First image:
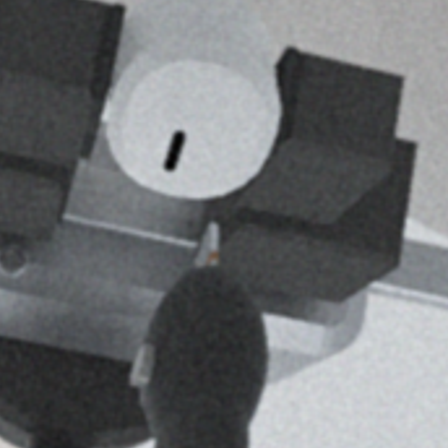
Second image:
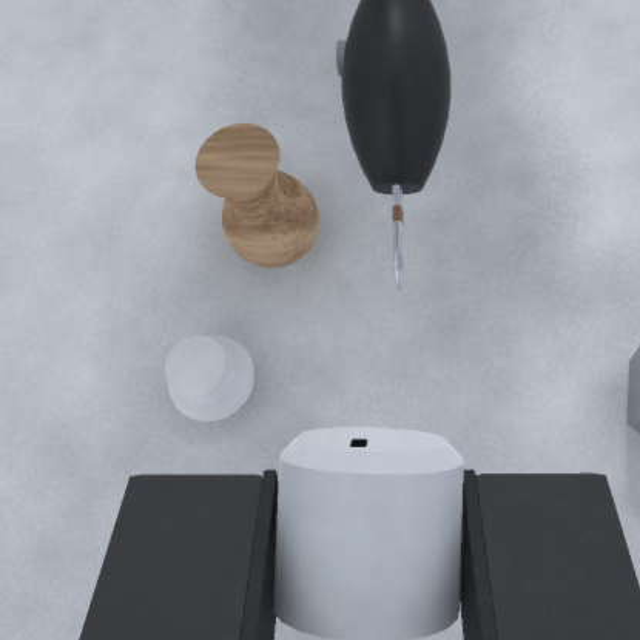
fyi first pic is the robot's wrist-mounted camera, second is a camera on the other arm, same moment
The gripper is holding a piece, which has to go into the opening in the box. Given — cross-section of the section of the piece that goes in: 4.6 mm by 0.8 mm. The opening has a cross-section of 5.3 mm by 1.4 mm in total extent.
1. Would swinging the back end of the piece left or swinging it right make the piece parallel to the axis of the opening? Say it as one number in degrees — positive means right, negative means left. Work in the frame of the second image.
3
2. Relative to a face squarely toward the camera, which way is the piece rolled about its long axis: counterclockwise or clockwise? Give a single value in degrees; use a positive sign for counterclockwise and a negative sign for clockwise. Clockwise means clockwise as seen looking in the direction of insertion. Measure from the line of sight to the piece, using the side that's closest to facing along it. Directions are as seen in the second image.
-4
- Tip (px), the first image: (208, 233)
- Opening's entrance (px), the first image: (174, 151)
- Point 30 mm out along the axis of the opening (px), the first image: (175, 318)
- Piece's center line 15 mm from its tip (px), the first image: (205, 323)
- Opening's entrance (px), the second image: (358, 442)
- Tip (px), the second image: (398, 289)
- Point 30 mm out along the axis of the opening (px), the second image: (369, 138)
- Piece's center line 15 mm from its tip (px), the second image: (397, 139)
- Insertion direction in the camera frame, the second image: [-0.03, 1.00, -0.06]
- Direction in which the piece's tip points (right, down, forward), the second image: [0.01, 1.00, -0.06]
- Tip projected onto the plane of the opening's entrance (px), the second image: (393, 443)
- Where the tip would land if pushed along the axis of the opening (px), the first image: (204, 157)
